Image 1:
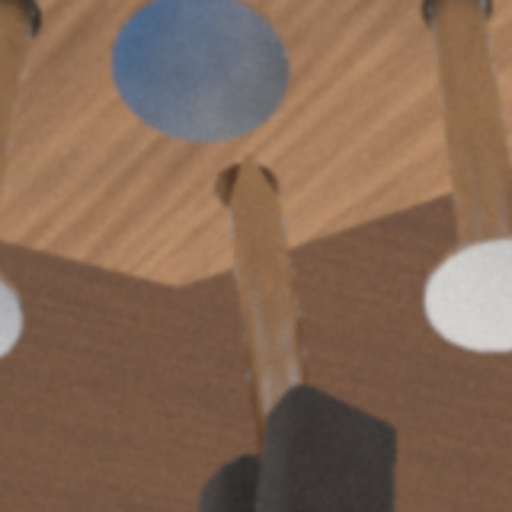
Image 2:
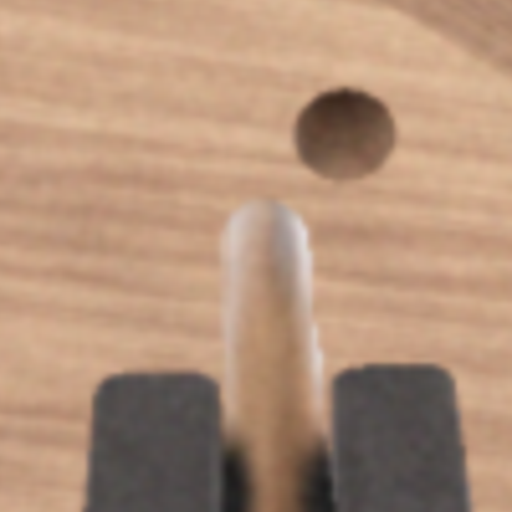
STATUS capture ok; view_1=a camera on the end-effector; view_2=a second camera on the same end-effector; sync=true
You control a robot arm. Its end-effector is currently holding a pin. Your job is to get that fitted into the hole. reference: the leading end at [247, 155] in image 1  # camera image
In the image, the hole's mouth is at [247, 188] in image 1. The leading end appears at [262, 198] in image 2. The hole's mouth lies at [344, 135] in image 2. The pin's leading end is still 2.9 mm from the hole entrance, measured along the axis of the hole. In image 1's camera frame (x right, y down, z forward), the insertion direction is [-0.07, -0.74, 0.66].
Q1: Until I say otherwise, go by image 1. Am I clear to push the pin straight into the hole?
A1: No. Swing the pin's tail end 6 degrees left and 4 degrees closer to the camera, pivoting on its leading end. Shift the pin 7 mm farther from the camera. Then push it straight in.
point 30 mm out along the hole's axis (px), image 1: [244, 375]
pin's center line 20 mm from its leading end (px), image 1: [266, 288]
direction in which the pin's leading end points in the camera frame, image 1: [-0.17, -0.79, 0.59]
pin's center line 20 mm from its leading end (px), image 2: [267, 304]
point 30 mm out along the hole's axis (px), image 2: [364, 348]
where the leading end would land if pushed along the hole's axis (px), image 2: [262, 179]
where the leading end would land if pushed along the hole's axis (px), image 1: [247, 139]
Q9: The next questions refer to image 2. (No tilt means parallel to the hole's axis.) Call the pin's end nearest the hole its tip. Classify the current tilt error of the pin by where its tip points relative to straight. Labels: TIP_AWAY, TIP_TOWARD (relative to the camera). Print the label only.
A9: TIP_AWAY
